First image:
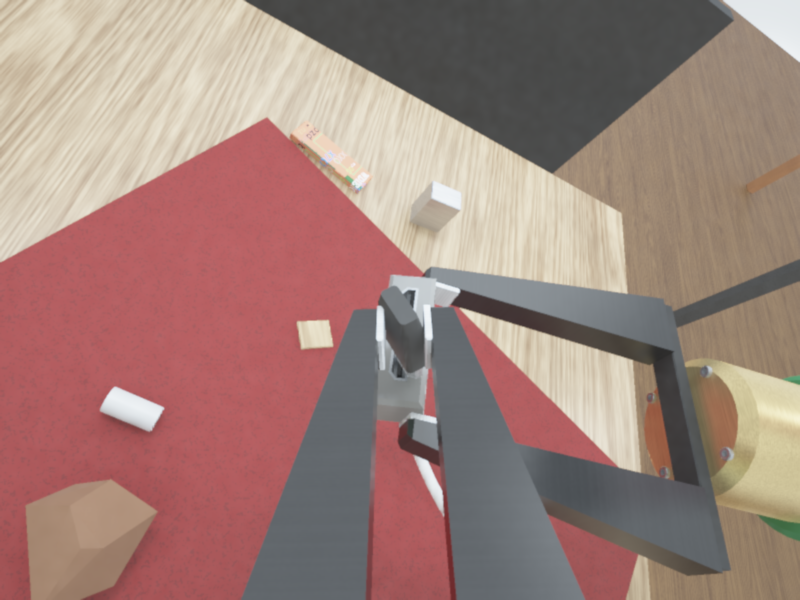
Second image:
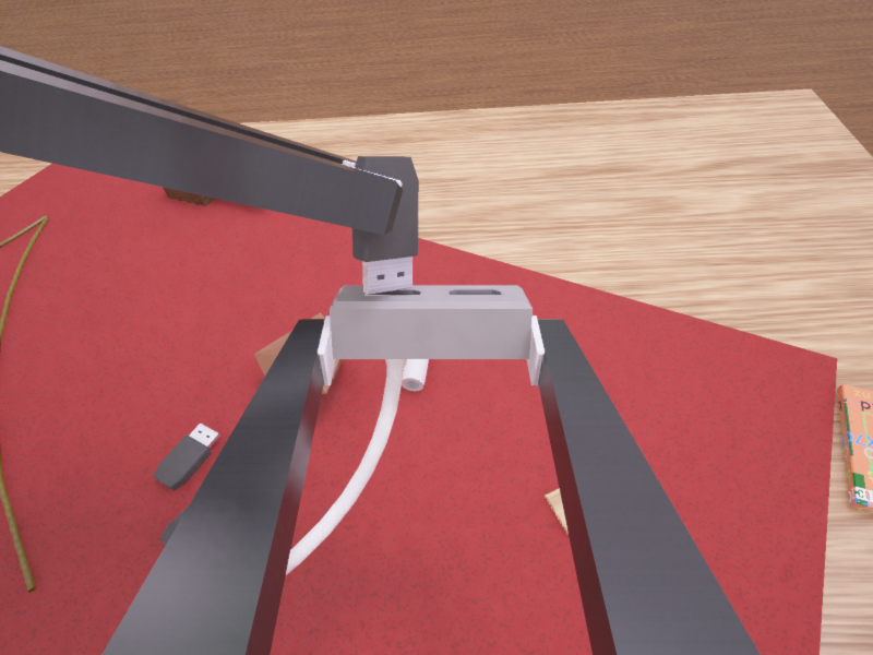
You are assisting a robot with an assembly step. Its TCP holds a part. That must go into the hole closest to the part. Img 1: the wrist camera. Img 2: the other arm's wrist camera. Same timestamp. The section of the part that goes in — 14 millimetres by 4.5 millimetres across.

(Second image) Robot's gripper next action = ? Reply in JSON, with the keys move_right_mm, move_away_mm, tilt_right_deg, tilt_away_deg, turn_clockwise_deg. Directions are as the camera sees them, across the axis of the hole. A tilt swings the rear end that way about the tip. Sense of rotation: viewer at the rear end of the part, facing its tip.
{"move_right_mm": 2.2, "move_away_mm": 2.3, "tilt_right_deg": -1, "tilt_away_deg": -3, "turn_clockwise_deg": 36}
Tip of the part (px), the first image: (406, 362)
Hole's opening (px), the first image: (400, 358)
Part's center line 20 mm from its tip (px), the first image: (402, 331)
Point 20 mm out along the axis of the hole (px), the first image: (398, 329)
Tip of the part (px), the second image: (386, 289)
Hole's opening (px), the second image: (394, 292)
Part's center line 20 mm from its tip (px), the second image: (385, 215)
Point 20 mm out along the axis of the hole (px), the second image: (392, 220)
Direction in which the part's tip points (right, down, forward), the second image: [-0.01, 0.96, 0.29]
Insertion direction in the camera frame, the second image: [0.00, 0.94, 0.34]
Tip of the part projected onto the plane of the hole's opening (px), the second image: (386, 295)
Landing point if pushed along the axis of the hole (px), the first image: (406, 364)
